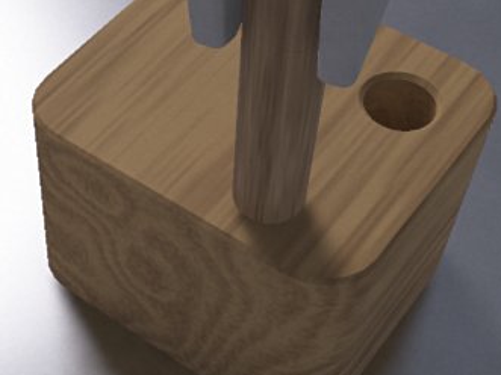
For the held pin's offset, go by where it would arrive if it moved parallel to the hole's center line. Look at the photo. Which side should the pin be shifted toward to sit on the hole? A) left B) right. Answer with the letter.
B
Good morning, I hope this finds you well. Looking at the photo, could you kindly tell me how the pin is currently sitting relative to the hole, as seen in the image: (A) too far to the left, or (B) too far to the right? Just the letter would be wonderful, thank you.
A
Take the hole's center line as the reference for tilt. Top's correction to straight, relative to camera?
8° away from the camera.
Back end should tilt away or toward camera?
away
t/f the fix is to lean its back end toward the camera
false
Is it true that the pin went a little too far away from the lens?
No
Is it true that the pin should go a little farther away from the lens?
Yes
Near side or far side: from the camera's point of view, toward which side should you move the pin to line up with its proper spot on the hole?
Far side
